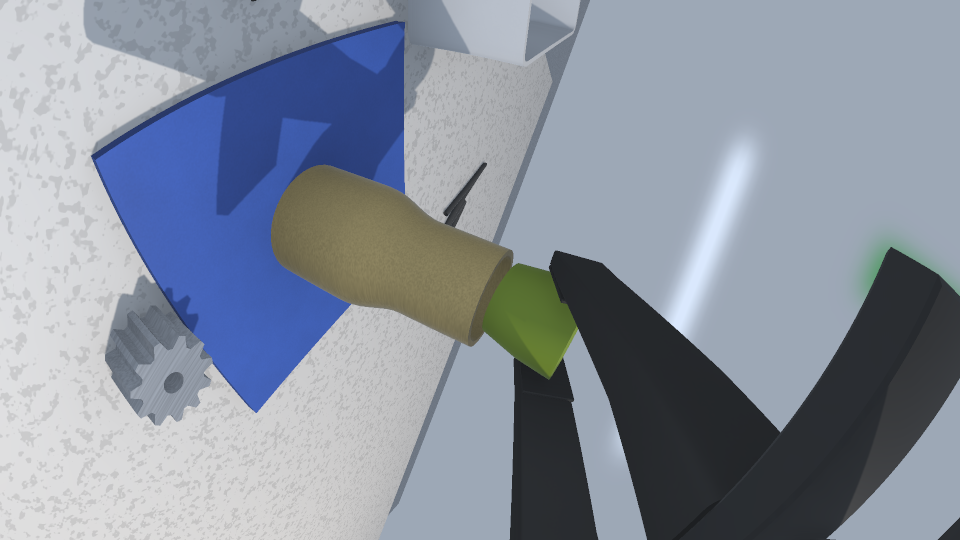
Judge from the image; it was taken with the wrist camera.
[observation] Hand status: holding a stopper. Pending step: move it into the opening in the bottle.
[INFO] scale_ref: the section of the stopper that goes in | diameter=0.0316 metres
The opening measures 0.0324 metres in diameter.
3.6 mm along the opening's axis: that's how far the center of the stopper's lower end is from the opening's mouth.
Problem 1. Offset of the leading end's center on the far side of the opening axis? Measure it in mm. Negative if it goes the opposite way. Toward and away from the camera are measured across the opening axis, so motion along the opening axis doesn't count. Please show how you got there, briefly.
Leading end at [502, 297], opening at [491, 298]
Gap along the axis ≈ 3.6 mm
Pushed straight in, it lands at [493, 293]
Its miss has a component of 1.0 px toward the camera
Scale that way ≈ 0.55 px/mm
Offset = 1.0 / 0.55 = 1.8 mm
Final answer: -1.8
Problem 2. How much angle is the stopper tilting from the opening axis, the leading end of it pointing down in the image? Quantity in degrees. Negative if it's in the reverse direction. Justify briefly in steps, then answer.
Leading end at [502, 297]
20 mm back along its center line: [554, 325]
If it were straight, that would be at [556, 320]
The difference has a component of 5.1 px down in the image
At about 3.01 px/mm, that's 5.1 / 3.01 = 1.7 mm
Its rear end leans asin(1.7 / 20) = 5° that way, so its leading end points up in the image
Final answer: -5
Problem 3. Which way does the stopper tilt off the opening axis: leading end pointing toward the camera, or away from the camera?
Away
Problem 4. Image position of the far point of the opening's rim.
[499, 301]
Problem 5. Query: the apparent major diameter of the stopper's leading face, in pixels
76 px
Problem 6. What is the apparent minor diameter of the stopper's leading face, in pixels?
18 px
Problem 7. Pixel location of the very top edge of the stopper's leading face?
[520, 263]
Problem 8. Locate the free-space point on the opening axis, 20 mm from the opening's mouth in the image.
[545, 321]
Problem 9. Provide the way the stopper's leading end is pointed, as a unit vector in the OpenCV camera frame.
[-0.84, -0.43, 0.32]
